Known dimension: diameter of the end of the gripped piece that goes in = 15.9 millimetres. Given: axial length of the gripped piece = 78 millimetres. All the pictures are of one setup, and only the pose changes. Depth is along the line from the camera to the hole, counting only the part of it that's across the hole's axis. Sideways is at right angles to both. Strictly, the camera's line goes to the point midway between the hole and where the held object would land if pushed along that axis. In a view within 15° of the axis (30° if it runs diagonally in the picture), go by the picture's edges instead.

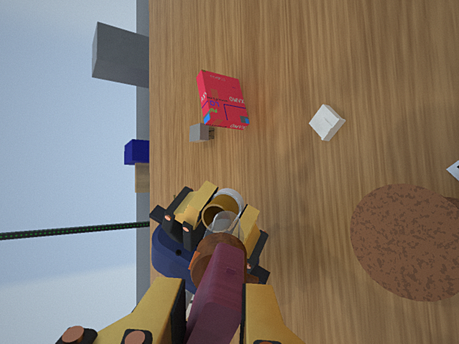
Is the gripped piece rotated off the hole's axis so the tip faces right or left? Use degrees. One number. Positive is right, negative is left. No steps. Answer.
-12.1

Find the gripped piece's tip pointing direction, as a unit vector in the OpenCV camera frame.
[0.07, -0.29, 0.96]

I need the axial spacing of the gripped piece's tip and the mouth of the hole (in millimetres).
2.1 mm

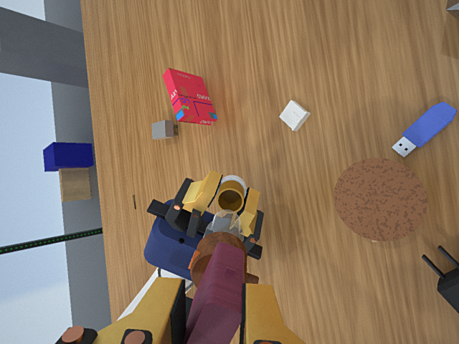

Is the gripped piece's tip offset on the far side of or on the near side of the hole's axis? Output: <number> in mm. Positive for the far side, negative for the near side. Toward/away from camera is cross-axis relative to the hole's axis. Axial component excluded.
0.1

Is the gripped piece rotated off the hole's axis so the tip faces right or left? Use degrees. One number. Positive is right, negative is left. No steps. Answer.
0.0

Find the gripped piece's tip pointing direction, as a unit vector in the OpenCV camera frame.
[0.07, -0.30, 0.95]

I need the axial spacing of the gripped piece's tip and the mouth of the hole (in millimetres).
28.7 mm

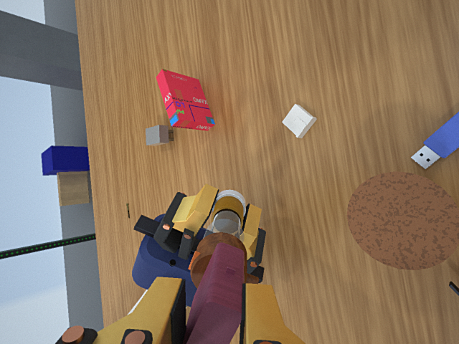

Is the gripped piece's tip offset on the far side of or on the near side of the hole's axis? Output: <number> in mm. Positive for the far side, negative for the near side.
0.0

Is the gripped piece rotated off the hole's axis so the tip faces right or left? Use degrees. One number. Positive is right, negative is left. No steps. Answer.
0.0

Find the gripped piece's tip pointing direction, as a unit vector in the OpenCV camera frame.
[0.07, -0.29, 0.96]

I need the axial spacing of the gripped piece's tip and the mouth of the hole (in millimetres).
1.5 mm

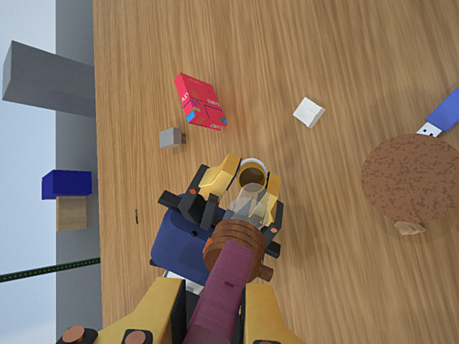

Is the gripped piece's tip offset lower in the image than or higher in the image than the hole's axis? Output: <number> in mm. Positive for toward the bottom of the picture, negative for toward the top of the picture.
2.3

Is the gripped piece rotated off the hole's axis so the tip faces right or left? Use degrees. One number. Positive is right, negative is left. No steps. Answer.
13.8

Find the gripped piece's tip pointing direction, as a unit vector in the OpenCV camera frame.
[0.29, -0.55, 0.78]

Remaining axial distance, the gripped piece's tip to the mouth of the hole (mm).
Unclear when looking along the axis: about 24 to 42 mm. A side view would settle it.

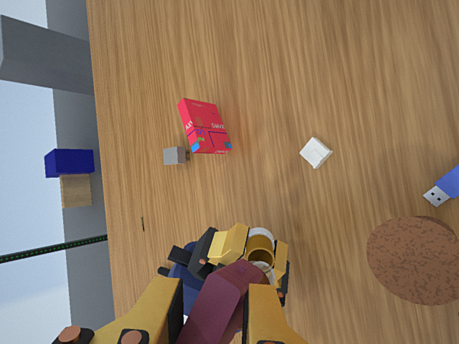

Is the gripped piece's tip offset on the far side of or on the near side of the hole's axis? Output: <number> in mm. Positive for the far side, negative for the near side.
-4.9

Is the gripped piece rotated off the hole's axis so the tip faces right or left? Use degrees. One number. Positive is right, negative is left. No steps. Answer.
13.6

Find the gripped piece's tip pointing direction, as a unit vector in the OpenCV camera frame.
[0.33, 0.16, 0.93]

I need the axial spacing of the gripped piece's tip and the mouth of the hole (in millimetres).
21.4 mm

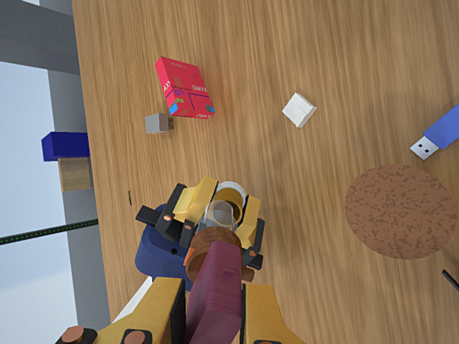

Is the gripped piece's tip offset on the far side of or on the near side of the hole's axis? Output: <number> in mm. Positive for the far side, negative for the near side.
-3.6

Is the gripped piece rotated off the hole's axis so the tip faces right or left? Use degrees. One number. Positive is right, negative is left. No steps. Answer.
-3.9

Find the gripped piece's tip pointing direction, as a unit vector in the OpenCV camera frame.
[0.01, -0.39, 0.92]

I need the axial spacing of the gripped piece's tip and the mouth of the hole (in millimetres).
6.0 mm

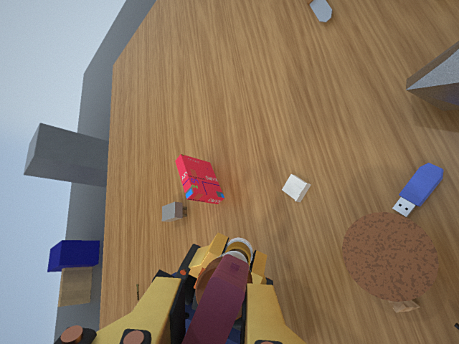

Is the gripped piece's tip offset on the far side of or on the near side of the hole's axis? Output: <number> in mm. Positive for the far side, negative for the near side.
-4.7

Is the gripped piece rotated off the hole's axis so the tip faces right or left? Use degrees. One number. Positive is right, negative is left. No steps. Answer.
1.6

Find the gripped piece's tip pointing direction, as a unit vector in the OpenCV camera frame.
[0.12, 0.09, 0.99]

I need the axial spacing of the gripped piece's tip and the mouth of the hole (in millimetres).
24.4 mm
